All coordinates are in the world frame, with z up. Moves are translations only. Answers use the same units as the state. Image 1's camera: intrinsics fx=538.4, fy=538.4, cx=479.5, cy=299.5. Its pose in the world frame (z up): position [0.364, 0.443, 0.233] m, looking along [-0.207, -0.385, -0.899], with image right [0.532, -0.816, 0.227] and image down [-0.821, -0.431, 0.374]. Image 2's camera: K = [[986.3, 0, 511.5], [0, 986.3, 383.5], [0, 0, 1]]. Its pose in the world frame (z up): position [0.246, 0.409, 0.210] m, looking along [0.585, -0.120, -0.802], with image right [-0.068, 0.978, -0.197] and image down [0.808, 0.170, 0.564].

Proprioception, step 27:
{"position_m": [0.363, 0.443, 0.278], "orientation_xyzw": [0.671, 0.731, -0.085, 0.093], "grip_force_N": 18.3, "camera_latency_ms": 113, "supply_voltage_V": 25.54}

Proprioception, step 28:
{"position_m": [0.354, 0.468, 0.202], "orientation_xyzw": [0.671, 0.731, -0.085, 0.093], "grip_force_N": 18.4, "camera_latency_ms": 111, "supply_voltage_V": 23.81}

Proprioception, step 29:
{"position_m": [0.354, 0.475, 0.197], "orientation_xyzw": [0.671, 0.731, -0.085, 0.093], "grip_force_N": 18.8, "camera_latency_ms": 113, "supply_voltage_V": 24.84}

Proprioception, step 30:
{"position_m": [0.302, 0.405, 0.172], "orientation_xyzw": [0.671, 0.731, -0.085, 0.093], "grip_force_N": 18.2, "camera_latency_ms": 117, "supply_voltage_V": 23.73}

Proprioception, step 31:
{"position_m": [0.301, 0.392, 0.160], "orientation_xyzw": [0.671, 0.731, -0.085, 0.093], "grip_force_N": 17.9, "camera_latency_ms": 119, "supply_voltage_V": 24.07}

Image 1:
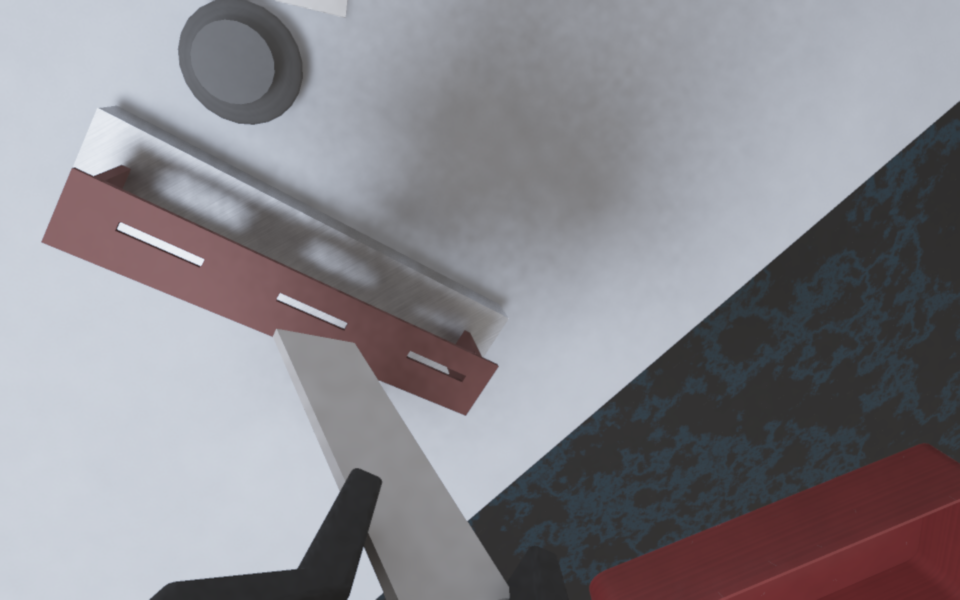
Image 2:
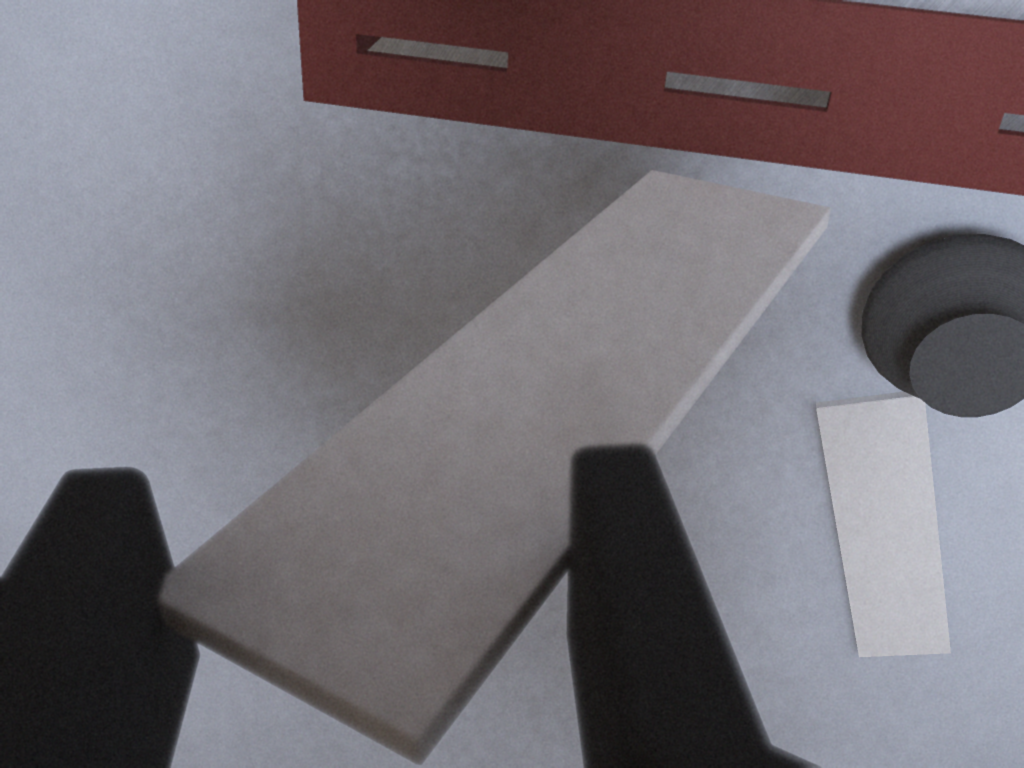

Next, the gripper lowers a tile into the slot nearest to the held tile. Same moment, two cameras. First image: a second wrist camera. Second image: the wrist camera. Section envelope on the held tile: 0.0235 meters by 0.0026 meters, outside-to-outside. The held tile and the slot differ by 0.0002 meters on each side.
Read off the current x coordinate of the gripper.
0.301
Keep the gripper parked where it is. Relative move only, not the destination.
[0.000, 0.000, 0.000]
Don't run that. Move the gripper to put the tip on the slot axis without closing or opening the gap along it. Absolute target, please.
[0.297, 0.392, 0.160]
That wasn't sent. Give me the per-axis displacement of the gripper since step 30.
[-0.001, -0.013, -0.012]
